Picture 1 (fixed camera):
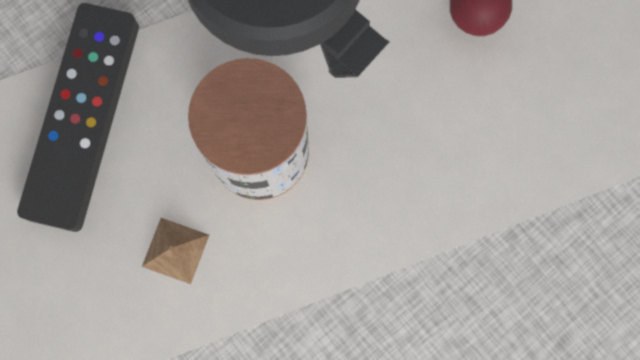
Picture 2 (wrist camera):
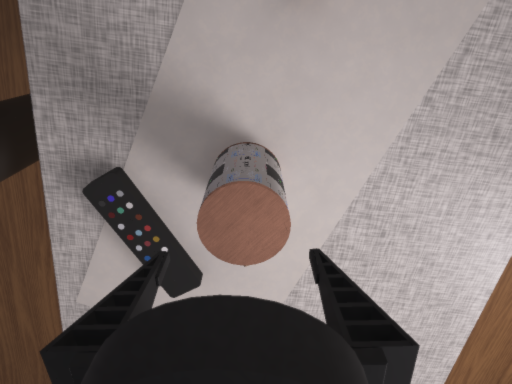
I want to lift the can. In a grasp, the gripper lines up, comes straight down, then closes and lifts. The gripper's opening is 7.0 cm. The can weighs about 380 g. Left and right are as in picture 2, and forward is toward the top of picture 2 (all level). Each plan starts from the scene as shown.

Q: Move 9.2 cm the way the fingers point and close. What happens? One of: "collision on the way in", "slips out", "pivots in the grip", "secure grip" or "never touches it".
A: slips out

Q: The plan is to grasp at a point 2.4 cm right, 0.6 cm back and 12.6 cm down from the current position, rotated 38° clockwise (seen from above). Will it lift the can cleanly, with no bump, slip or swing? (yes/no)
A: no

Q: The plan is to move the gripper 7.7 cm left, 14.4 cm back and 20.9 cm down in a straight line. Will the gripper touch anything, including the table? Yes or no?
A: Yes

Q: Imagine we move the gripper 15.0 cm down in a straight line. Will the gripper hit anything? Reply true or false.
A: false

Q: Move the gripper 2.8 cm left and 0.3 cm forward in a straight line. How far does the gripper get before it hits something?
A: All the way

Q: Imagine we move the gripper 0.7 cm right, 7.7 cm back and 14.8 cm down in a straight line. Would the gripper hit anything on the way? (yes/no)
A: yes

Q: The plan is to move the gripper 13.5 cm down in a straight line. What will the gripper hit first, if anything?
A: Nothing
